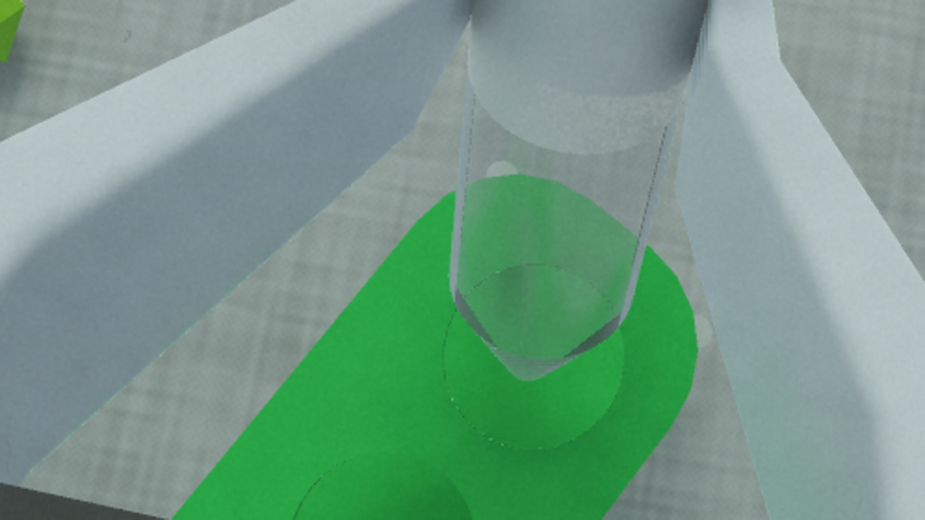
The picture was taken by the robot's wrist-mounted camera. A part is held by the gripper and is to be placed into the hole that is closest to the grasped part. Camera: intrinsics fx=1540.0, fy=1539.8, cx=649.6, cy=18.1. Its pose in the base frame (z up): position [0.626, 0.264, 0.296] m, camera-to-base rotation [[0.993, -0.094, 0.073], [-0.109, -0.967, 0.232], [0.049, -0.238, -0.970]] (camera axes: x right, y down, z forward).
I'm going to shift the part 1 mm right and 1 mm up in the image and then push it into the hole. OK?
No. Swing the part's back end 6° left and 29° down in the image, pivoting on its tip. Then make that move, and slide it straight in.

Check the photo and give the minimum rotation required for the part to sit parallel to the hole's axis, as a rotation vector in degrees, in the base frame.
[28, -9, 0]

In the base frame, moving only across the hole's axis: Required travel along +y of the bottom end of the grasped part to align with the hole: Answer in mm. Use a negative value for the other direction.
1

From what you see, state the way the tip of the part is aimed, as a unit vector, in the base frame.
[-0.15, -0.47, -0.87]

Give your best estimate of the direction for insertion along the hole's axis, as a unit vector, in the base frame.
[0.00, 0.00, -1.00]

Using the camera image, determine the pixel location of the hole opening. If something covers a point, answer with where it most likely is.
[533, 355]

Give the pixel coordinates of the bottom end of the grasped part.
[528, 361]

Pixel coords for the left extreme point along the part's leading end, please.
[506, 360]

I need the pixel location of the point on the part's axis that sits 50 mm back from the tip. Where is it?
[563, 154]

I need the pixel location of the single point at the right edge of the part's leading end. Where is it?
[549, 362]

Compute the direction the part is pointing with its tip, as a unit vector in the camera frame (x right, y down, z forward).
[-0.14, 0.67, 0.73]

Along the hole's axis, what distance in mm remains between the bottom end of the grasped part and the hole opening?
Can't tell exactly when looking along the axis: roughly 0 to 14 mm. A side view would help.

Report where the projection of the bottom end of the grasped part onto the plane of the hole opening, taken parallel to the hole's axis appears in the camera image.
[528, 362]

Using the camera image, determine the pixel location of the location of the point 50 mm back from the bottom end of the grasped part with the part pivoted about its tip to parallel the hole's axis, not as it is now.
[516, 352]
